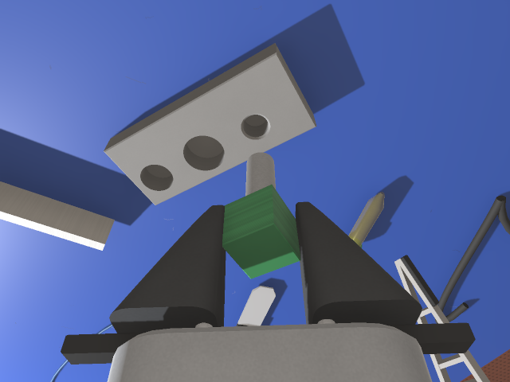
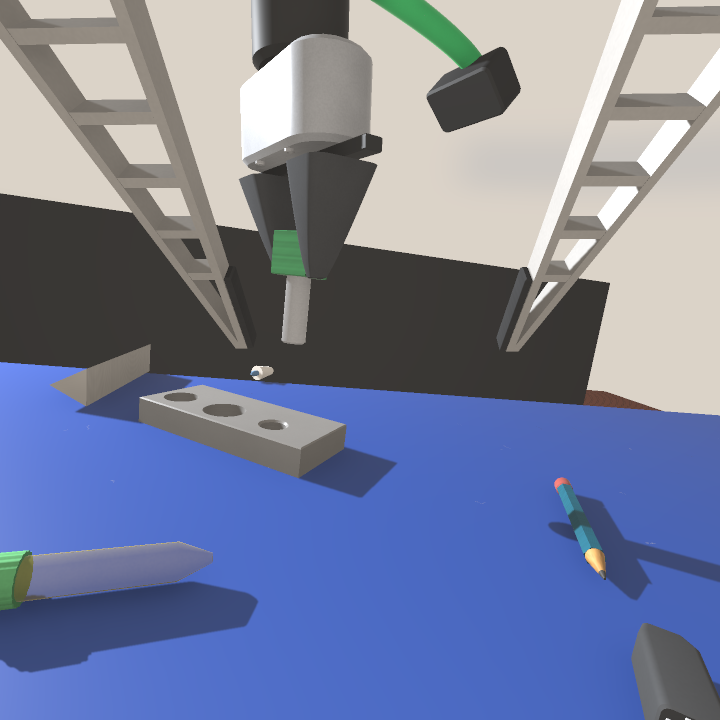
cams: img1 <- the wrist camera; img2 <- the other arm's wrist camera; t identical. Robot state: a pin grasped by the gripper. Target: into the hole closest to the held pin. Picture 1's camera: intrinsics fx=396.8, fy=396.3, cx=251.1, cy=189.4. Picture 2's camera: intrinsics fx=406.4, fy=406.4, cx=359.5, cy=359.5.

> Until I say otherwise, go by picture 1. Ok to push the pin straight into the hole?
No. Move the pin 0.0019 m left and 0.0069 m to the far side. Then slide it straight in.
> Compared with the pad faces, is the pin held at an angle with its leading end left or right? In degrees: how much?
1.0 degrees right
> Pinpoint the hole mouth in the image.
[255, 127]
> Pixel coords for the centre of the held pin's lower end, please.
[260, 162]
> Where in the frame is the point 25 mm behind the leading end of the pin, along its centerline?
[260, 194]
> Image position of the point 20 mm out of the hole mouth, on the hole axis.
[256, 144]
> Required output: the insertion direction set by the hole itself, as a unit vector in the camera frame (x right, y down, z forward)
[-0.01, -0.61, 0.79]
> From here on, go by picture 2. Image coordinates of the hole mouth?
[273, 424]
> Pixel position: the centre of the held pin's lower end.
[293, 342]
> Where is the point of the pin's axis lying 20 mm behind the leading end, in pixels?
[296, 307]
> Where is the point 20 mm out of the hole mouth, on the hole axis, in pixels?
[276, 391]
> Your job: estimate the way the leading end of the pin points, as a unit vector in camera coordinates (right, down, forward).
[-0.11, 0.98, 0.15]
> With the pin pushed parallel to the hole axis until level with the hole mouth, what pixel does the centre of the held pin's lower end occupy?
[285, 424]
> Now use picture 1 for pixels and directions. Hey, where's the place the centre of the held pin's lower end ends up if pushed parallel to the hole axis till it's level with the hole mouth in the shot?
[258, 116]
